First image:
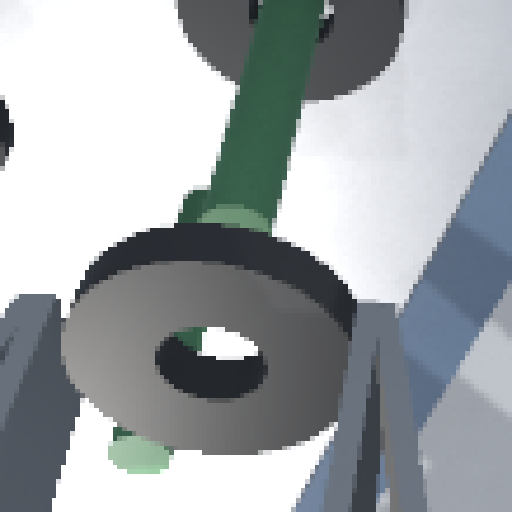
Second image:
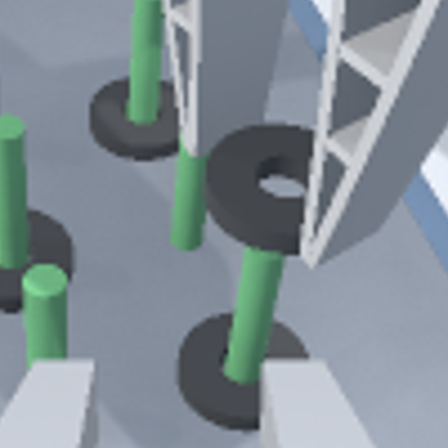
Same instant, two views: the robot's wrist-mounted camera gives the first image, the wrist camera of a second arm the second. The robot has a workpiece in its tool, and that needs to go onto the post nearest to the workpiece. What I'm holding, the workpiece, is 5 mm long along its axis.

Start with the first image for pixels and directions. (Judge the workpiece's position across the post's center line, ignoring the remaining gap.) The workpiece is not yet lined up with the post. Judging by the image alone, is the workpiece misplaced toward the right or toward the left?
Toward the right

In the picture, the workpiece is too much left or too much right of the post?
Too much right

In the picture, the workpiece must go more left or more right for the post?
More left
